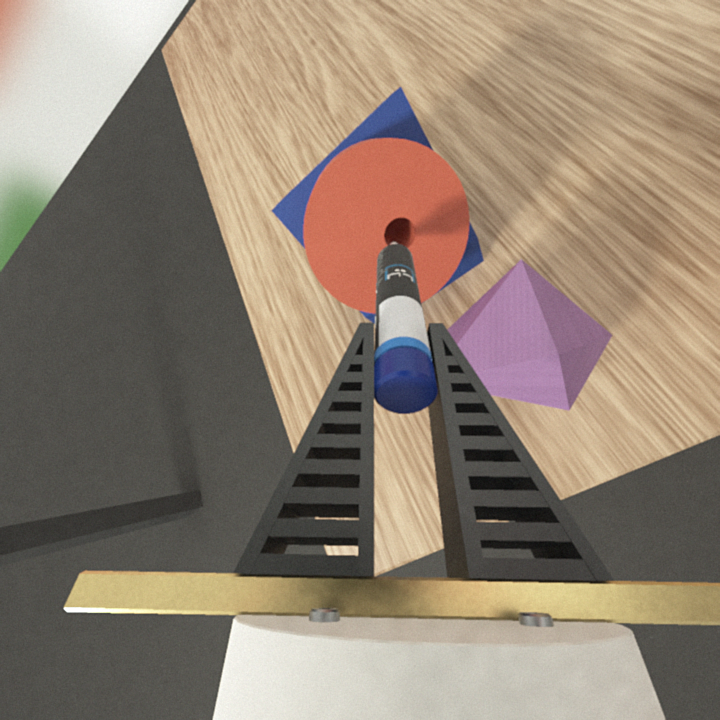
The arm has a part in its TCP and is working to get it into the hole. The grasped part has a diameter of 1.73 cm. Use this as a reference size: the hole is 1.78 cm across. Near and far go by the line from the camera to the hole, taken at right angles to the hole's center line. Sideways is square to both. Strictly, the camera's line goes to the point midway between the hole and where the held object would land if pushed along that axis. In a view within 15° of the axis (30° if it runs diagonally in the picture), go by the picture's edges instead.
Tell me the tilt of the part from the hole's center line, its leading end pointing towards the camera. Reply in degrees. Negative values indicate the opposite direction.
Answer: 1
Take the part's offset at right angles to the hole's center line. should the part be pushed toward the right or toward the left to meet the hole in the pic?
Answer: toward the right
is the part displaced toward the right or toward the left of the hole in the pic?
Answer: toward the left
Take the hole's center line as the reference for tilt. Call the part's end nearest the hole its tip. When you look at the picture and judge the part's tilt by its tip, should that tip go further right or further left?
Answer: The tip should go further left.
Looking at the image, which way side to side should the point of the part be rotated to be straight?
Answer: Left
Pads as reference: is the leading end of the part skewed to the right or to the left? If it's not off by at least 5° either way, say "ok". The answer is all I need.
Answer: ok
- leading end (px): [393, 243]
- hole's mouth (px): [400, 234]
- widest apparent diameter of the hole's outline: 34 px
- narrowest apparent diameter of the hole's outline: 31 px
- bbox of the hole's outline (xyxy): [384, 217, 415, 250]
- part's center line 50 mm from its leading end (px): [396, 288]
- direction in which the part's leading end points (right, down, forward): [0.04, -0.66, 0.75]
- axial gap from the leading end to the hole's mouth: 6.2 mm
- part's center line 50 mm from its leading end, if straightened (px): [412, 277]
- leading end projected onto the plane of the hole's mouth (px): [391, 240]
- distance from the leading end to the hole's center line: 5.2 mm
